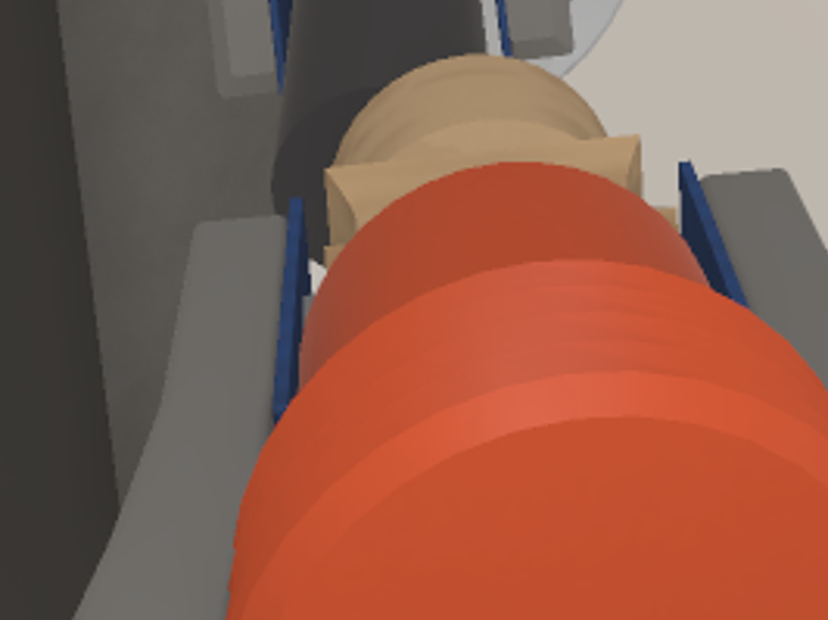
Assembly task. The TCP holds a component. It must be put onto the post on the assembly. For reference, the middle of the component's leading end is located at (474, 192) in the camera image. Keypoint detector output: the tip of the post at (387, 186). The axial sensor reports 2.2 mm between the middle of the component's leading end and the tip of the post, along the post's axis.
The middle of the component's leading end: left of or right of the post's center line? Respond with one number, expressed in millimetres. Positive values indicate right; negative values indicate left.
+7
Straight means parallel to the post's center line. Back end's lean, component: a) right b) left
a
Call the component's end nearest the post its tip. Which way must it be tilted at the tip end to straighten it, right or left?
right
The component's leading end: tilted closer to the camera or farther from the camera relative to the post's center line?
farther
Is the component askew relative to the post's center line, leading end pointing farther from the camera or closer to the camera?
farther
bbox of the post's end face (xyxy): [271, 86, 503, 281]
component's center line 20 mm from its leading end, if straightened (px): (493, 391)
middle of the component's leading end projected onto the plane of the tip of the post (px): (472, 173)
